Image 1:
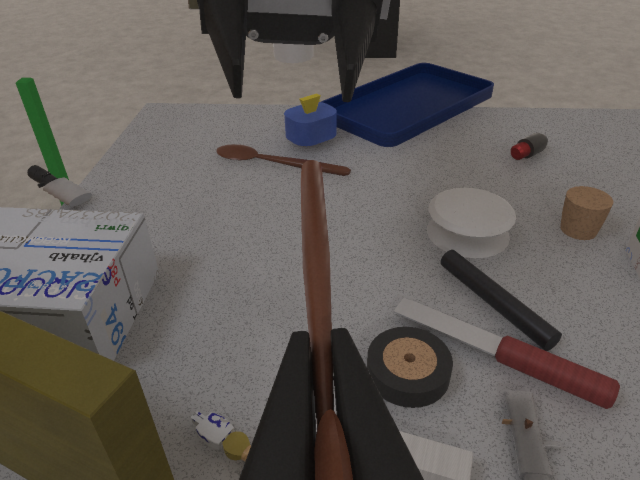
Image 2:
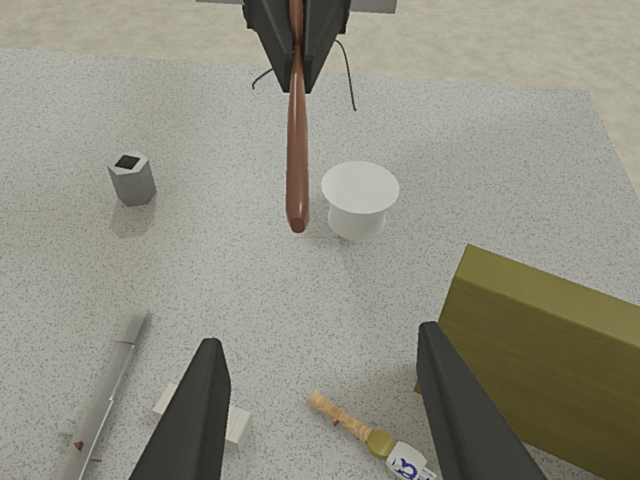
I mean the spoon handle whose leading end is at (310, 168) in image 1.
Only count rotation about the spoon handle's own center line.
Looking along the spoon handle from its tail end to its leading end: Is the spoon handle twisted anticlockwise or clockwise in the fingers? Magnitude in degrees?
9° clockwise

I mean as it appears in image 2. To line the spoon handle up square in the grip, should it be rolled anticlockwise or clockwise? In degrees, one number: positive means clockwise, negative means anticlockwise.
9
